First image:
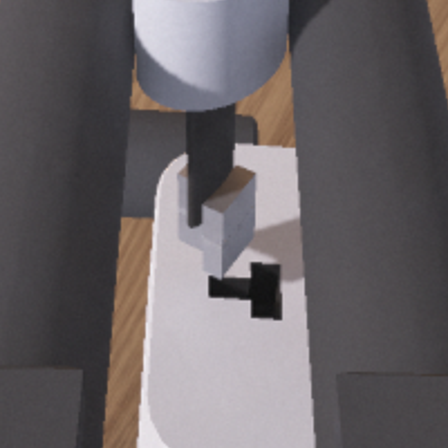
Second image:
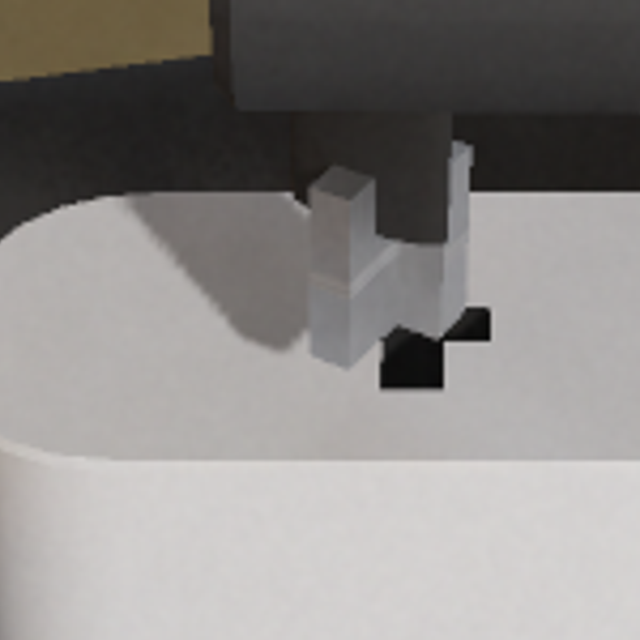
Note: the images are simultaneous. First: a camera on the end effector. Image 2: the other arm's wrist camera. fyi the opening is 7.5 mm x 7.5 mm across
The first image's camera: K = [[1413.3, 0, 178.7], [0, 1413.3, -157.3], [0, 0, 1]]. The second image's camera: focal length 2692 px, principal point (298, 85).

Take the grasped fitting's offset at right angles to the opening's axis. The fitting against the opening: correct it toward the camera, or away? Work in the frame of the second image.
away
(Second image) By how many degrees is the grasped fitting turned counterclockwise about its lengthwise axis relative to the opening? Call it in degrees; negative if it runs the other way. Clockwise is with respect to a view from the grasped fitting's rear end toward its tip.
-30
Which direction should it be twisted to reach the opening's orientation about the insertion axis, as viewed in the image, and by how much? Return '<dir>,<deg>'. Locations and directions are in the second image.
counterclockwise,30
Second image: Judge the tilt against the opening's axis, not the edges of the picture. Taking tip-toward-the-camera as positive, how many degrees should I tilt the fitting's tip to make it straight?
4 degrees
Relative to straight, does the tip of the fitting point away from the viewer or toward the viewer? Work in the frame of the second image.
away
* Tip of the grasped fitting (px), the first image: (210, 246)
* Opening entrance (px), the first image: (245, 288)
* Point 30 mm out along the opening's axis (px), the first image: (275, 56)
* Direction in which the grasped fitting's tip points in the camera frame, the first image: [0.00, 0.86, 0.51]
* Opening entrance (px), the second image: (412, 347)
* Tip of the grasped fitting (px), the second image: (367, 328)
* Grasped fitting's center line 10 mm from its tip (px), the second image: (368, 143)
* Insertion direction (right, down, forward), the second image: [0.02, 0.89, 0.45]
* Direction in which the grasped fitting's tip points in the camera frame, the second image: [0.01, 0.86, 0.51]
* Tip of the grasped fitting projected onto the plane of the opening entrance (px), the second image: (368, 392)
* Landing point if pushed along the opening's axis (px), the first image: (207, 270)
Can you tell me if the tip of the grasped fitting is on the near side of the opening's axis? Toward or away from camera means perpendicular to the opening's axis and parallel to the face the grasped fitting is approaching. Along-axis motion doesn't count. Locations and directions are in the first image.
No
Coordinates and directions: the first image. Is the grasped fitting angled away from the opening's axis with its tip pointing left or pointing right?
Right
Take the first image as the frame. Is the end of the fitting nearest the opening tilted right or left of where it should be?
right
